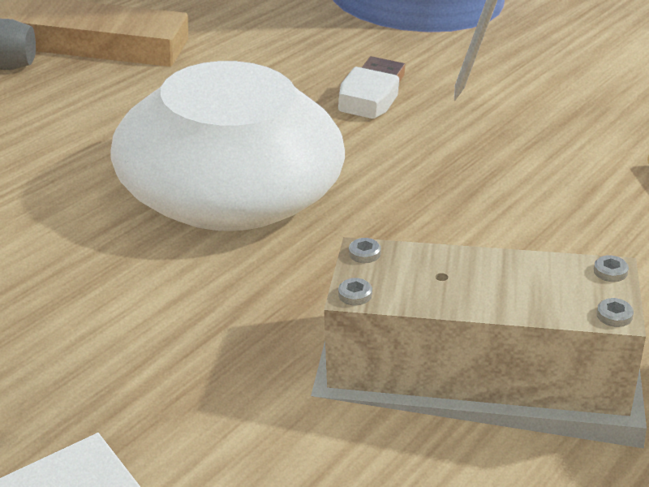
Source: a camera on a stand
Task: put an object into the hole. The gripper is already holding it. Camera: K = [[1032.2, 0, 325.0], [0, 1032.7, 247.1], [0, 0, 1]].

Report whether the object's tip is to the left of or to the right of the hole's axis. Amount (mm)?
right, 0.9 mm

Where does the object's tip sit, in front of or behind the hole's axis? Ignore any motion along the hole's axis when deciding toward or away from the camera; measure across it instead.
in front

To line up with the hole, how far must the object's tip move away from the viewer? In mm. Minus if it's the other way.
1.2

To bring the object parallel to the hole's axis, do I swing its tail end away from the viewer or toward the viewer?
toward

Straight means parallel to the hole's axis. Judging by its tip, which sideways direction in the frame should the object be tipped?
Right

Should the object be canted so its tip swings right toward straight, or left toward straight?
Right
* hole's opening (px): (441, 277)
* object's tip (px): (454, 100)
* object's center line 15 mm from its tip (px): (483, 21)
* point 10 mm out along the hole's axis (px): (443, 237)
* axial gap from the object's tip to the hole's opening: 41.2 mm
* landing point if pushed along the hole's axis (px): (446, 280)
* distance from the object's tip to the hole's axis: 1.5 mm
